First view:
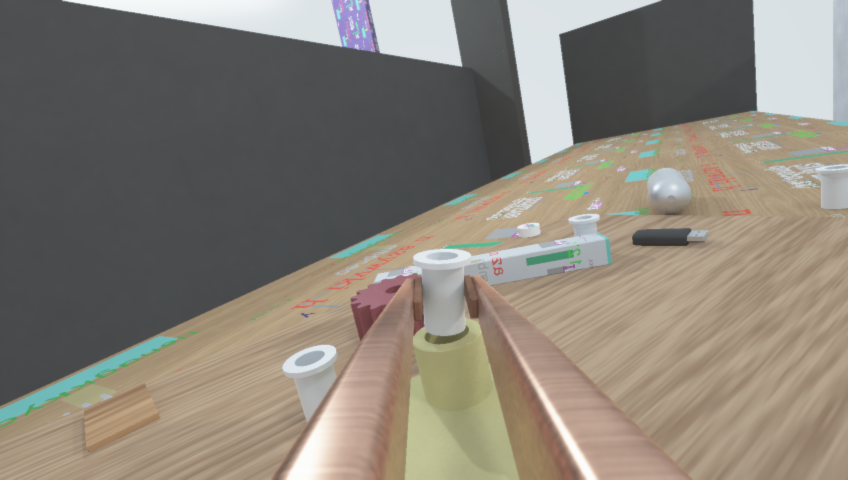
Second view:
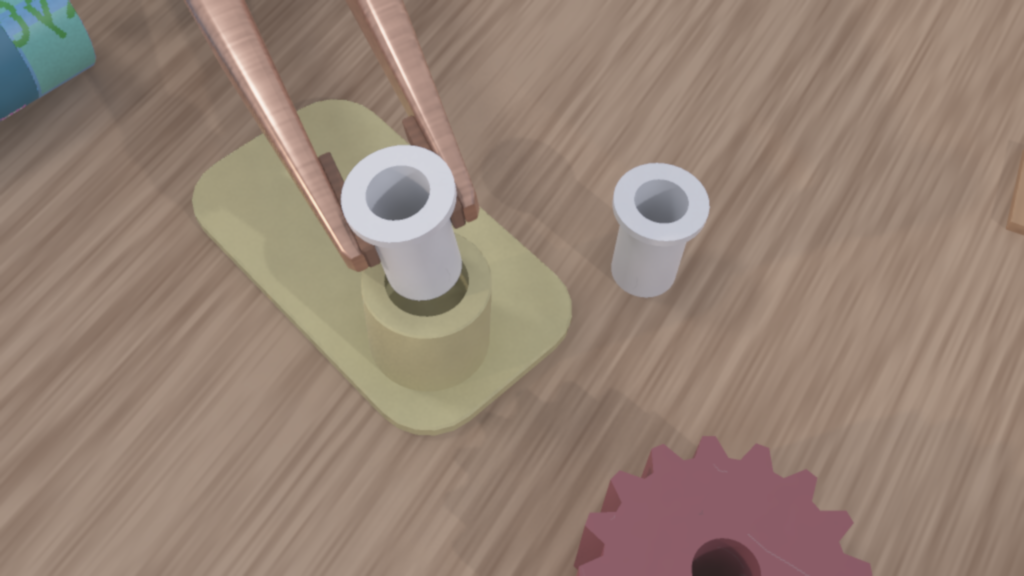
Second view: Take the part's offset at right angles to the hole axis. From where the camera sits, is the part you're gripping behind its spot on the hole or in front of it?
Behind
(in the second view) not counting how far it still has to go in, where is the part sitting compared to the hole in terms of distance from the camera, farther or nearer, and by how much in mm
farther, 1.2 mm
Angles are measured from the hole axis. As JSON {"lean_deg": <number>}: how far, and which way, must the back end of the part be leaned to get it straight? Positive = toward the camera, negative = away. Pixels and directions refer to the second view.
{"lean_deg": -3.0}
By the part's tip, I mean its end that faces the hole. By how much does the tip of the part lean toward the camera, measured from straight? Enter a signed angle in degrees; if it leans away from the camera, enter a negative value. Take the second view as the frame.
-3.0°
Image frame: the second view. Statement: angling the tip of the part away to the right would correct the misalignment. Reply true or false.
false
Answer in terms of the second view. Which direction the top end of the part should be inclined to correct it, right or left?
It should be inclined to the right.
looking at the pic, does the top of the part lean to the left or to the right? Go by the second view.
left
